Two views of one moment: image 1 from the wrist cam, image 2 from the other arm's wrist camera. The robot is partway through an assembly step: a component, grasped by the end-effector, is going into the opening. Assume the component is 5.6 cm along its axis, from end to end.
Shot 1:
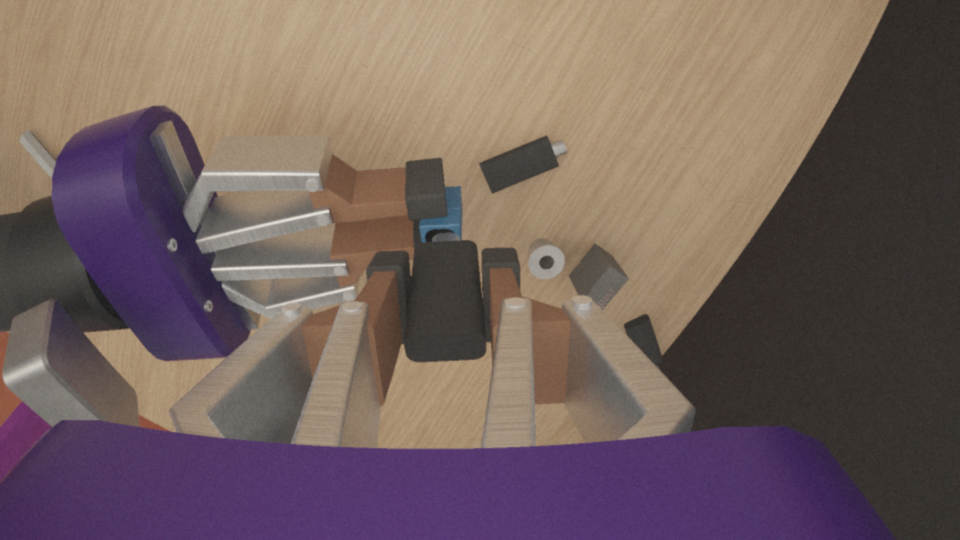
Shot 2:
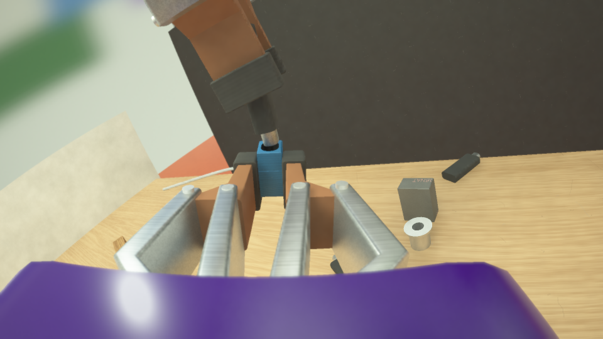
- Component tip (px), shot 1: [446, 241]
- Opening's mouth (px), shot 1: [440, 237]
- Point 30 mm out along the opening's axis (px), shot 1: [436, 300]
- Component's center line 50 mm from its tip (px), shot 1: [445, 333]
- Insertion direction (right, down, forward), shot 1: [-0.01, -0.71, 0.70]
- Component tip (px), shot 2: [271, 142]
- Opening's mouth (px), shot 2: [269, 146]
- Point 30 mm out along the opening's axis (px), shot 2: [266, 83]
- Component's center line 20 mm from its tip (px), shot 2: [261, 102]
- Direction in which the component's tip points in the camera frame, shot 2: [0.21, 0.88, 0.42]
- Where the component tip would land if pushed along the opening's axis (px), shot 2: [271, 144]
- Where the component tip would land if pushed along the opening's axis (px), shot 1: [446, 239]

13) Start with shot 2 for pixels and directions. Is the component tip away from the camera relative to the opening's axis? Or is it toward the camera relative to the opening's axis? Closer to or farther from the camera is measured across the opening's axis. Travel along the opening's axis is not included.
Away

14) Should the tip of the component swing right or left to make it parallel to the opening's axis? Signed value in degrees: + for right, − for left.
-11

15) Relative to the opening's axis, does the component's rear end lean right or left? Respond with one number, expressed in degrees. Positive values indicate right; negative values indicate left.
-11

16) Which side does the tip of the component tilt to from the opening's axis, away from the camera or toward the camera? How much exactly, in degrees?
Toward, 4 deg

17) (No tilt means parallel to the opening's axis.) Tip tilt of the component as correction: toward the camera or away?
As correction, the tip should be tilted 4° away from the camera.

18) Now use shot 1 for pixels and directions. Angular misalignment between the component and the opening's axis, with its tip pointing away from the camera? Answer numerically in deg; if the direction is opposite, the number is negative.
12
